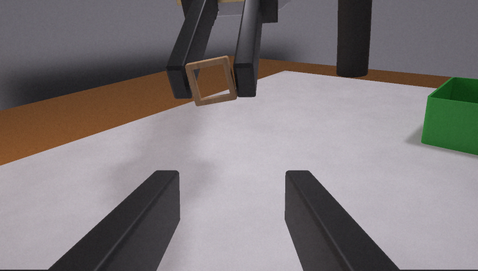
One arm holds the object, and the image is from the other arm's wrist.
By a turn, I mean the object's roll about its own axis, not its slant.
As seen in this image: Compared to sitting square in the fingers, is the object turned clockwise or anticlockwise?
anticlockwise

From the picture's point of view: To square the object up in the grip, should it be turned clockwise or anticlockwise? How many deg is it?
9 degrees clockwise

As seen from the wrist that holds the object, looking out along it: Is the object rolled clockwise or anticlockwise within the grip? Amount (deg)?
9 degrees clockwise

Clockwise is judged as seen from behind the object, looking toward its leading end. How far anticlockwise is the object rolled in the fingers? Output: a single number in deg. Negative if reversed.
-9
